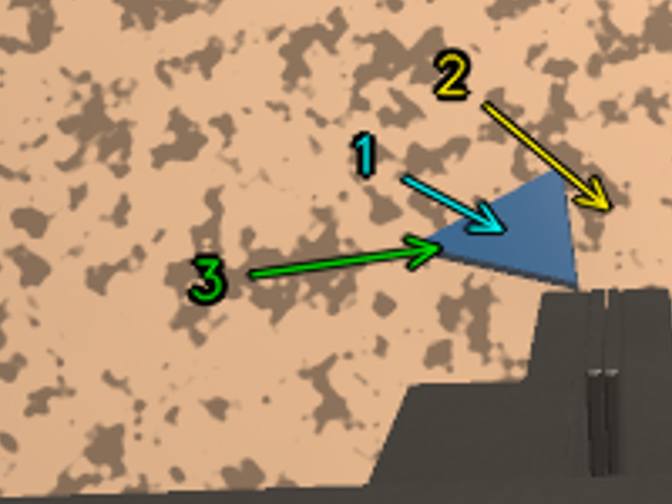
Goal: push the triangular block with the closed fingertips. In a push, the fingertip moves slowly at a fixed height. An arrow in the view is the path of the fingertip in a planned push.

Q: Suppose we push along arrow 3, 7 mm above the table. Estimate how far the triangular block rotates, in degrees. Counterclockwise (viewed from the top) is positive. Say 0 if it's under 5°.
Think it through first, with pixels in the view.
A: The push goes from (252, 274) to (435, 248).
In the view, it goes mostly right.
The center of mass is at (520, 235).
The push's line passes through the center of mass.
Pushing right, through the center of mass, slides it with almost no turn.
Answer: 0
